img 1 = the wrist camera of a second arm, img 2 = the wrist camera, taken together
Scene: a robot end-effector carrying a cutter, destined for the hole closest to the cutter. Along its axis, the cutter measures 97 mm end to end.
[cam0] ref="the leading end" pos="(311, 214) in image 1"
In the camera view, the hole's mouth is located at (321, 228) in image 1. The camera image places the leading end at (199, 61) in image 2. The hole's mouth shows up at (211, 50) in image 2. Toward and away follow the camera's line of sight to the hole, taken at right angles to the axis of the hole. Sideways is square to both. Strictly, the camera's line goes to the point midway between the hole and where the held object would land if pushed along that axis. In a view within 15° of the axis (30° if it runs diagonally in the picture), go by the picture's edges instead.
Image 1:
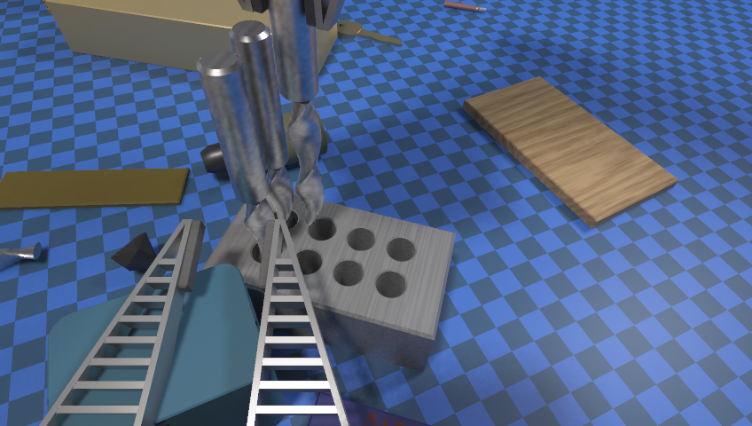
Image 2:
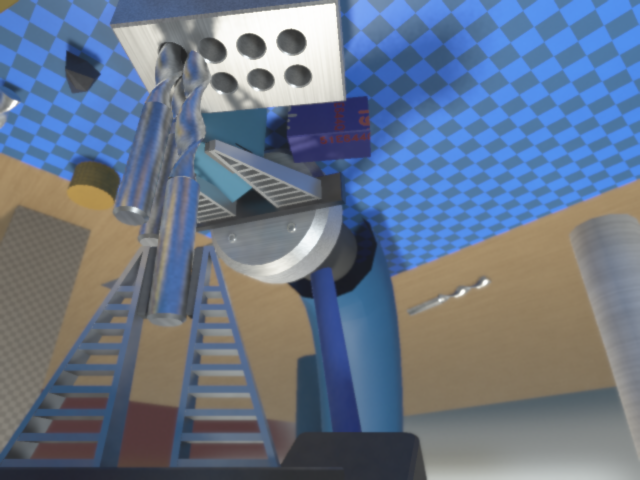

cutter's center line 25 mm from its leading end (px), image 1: (307, 166)
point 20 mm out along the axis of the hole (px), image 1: (319, 191)
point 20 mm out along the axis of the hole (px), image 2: (204, 88)
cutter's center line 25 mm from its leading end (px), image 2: (192, 113)
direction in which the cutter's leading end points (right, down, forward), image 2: [-0.04, -0.89, 0.46]
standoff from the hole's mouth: 0.60 cm
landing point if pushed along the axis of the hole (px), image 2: (201, 50)
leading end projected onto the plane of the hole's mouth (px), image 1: (312, 224)
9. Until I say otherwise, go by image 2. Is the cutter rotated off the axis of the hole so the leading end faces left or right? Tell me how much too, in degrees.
3 deg left
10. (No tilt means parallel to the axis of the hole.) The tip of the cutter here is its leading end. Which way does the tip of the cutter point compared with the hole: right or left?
Left
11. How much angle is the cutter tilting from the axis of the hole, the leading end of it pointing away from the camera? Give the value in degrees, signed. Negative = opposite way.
-2
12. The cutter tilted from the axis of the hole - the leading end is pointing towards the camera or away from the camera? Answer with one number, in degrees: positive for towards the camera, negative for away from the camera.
+2
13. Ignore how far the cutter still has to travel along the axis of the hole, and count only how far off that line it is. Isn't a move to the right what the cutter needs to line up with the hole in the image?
Yes
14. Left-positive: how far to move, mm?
-3.6 mm
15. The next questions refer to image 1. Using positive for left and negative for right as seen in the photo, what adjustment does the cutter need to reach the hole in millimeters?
-3.2 mm
